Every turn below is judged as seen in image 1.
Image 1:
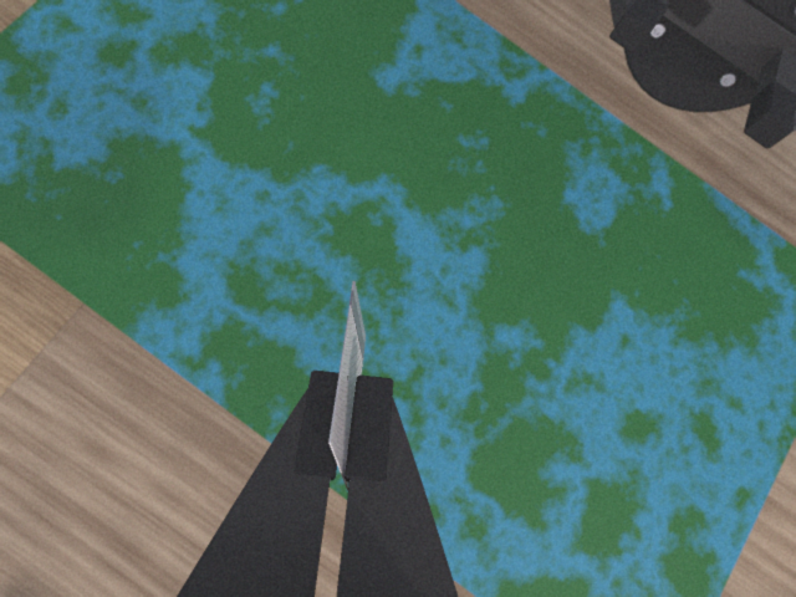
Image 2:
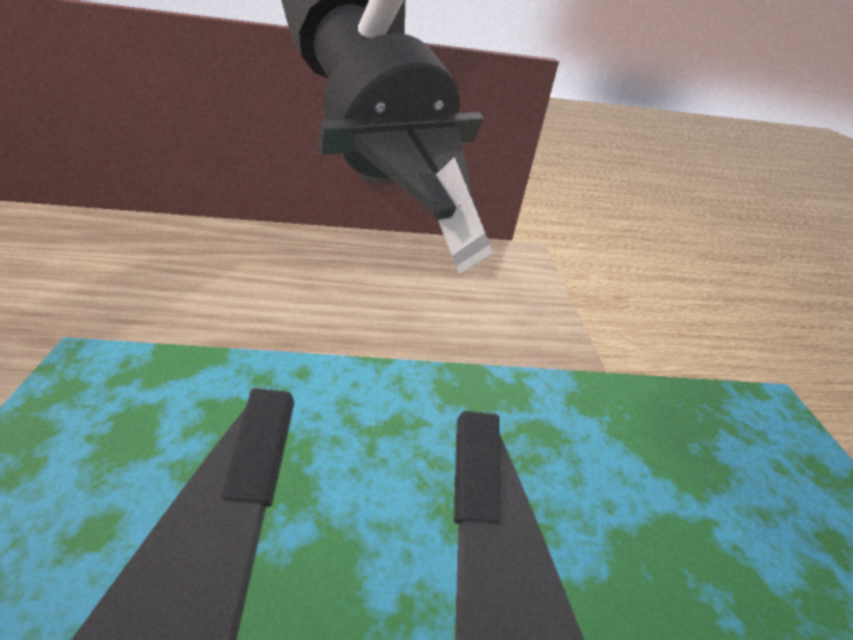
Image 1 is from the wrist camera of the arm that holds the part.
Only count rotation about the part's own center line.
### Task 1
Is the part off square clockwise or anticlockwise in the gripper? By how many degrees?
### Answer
13° anticlockwise
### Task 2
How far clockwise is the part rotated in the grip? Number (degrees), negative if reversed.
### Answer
-13
